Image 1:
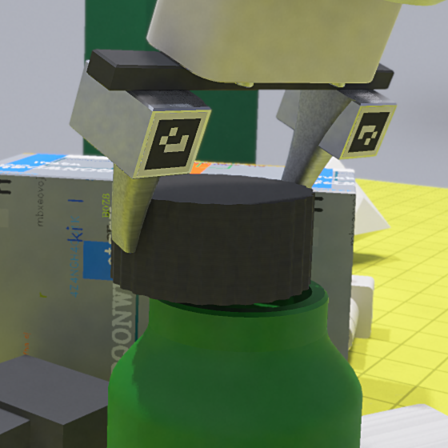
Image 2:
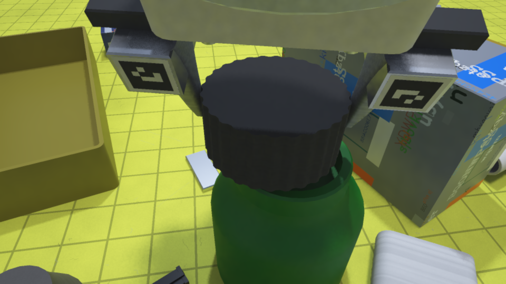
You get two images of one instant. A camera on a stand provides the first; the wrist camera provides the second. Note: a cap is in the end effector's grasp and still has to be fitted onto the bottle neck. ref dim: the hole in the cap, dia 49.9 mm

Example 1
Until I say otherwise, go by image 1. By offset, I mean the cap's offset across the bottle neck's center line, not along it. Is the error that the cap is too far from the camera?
No

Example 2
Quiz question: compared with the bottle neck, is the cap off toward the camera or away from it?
Toward it

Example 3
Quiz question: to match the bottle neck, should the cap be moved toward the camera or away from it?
Away from it

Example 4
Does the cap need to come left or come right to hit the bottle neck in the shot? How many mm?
Right, 7.8 mm

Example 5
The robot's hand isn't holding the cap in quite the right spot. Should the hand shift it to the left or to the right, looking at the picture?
It should shift it to the right.

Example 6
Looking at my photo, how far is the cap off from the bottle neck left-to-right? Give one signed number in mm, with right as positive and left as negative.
-7.8 mm
